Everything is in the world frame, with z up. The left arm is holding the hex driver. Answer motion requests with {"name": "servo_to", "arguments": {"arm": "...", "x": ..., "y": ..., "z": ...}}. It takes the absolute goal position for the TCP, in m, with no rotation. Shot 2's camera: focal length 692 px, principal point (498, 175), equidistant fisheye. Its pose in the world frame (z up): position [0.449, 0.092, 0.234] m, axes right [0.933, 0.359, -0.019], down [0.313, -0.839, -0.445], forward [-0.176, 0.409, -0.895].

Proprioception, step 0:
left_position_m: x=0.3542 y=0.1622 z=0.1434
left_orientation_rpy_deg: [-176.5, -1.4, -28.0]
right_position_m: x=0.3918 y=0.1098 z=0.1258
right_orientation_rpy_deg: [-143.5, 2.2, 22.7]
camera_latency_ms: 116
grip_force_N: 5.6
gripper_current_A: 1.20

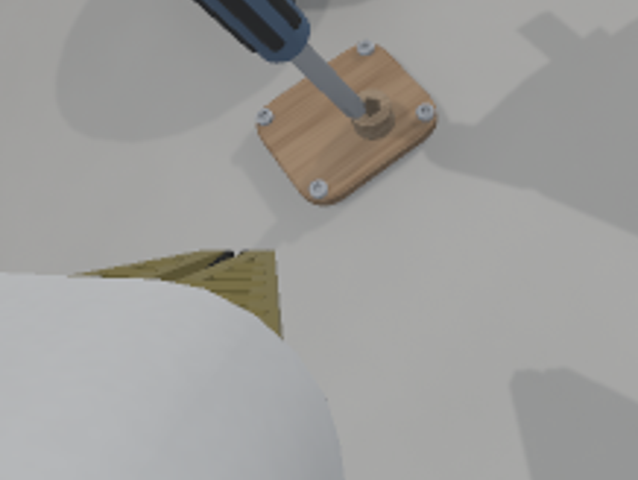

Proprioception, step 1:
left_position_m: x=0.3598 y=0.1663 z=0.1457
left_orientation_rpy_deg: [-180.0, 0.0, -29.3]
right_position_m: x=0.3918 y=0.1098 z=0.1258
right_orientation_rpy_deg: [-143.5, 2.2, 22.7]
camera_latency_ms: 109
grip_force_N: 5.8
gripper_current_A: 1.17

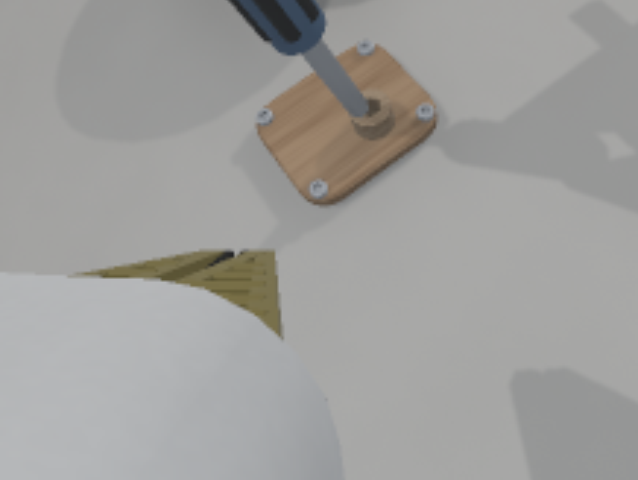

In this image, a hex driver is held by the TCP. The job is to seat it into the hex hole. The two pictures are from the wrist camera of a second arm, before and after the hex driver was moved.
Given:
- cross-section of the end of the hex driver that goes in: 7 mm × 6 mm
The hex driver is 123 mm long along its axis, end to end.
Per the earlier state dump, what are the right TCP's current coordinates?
x=0.3918 y=0.1098 z=0.1258

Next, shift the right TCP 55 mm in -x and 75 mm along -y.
{"name": "servo_to", "arguments": {"arm": "right", "x": 0.3368, "y": 0.0348, "z": 0.1258}}

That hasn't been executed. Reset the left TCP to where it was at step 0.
{"name": "servo_to", "arguments": {"arm": "left", "x": 0.3542, "y": 0.1622, "z": 0.1434}}
